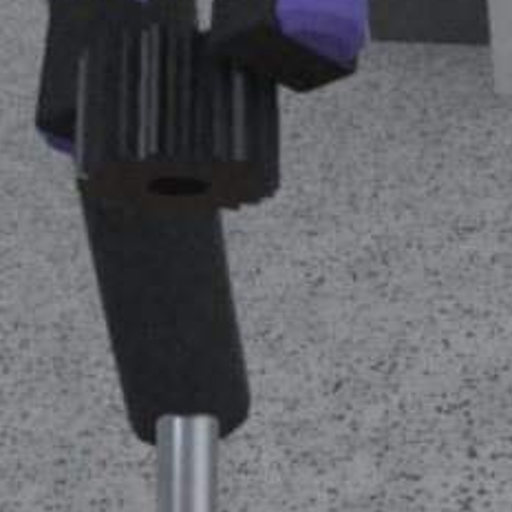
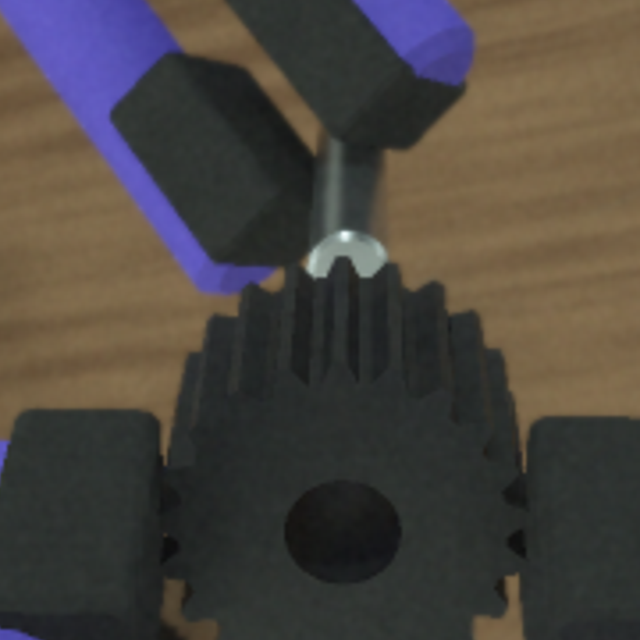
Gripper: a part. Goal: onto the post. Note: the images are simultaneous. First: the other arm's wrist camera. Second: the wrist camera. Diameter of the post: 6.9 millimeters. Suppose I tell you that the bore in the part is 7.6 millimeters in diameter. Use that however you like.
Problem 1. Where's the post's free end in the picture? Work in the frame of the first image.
[187, 417]
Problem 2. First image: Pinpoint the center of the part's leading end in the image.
[177, 186]
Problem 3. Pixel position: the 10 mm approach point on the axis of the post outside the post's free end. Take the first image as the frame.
[189, 330]
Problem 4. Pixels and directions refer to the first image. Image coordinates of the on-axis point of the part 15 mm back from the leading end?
[179, 68]
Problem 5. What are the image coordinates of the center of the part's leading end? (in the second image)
[345, 411]
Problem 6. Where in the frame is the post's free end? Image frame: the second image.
[348, 271]
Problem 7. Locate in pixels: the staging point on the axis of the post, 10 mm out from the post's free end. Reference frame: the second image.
[347, 327]
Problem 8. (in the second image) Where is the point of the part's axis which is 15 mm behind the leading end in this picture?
[342, 530]
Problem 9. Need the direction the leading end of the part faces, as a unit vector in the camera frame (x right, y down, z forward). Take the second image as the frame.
[0.00, -0.25, 0.97]
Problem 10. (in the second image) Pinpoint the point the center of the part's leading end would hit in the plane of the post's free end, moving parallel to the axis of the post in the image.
[349, 248]
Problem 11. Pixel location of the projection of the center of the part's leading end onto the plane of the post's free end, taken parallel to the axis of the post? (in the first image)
[173, 415]
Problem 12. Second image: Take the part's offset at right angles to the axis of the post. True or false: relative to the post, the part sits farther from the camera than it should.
False
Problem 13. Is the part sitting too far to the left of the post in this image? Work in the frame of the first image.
Yes
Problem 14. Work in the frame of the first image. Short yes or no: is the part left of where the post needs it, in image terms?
Yes
